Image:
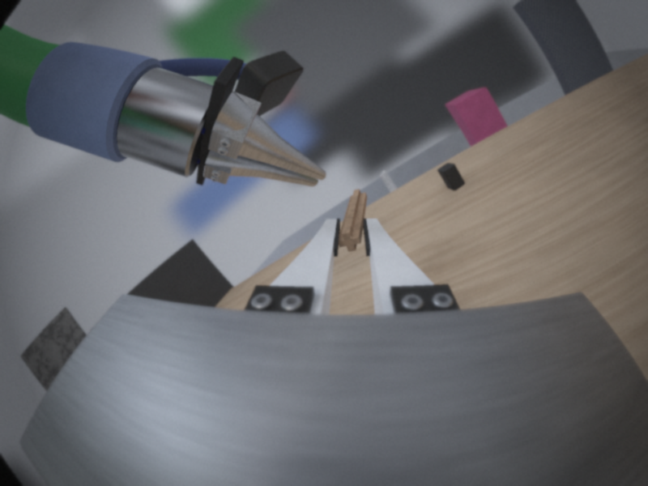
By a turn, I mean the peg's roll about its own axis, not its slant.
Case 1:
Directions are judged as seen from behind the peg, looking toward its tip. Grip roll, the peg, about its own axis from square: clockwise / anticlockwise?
Anticlockwise
